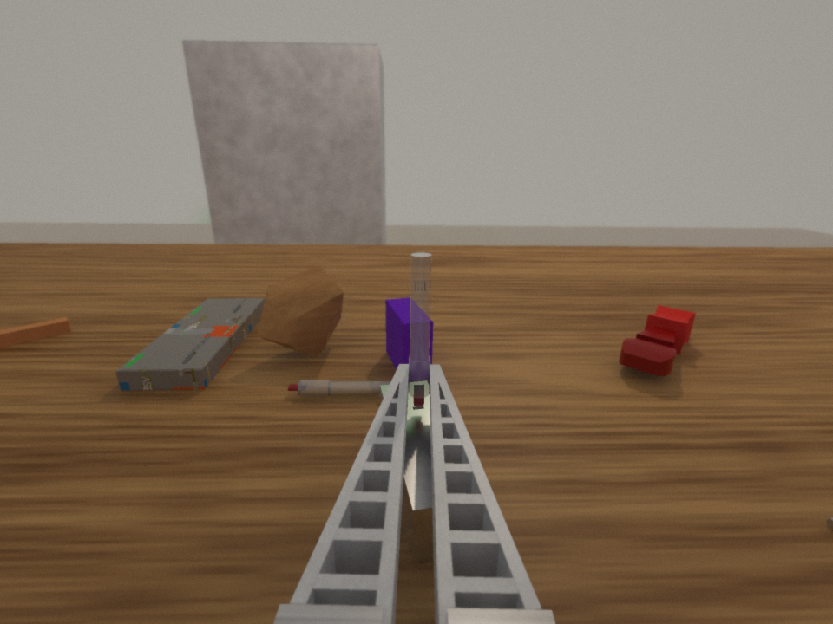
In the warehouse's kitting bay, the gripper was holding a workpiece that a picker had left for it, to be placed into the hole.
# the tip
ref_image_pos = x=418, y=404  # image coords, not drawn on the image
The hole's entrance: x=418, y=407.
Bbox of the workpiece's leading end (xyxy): [413, 403, 424, 406]
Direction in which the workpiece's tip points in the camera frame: [-0.01, 0.93, 0.36]
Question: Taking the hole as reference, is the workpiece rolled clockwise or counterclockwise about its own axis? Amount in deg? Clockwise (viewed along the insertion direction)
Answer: Hard to tell from this view: somewhere between 29° clockwise and 13° counterclockwise. A closer look or another angle would help.
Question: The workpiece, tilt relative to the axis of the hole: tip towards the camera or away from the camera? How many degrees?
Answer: 0°
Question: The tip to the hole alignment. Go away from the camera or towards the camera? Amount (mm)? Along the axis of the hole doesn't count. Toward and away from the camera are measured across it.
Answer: Away, 2.9 mm
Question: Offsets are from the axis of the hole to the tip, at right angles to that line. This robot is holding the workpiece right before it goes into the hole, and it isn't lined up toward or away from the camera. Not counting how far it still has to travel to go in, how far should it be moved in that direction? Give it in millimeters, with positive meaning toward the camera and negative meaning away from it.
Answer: -2.9 mm
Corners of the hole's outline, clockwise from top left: x=412, y=407, x=423, y=405, x=424, y=408, x=413, y=409
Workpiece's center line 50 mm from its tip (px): x=420, y=277
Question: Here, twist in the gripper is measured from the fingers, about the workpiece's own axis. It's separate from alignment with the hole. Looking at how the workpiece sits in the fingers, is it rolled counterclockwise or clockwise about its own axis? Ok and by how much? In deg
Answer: Can't tell exactly from this view: somewhere between 27° clockwise and 15° counterclockwise. A closer look or another angle would help.
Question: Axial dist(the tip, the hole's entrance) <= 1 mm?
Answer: No
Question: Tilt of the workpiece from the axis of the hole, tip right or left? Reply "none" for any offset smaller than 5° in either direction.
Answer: none
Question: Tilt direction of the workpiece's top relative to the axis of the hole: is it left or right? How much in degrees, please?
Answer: 0°
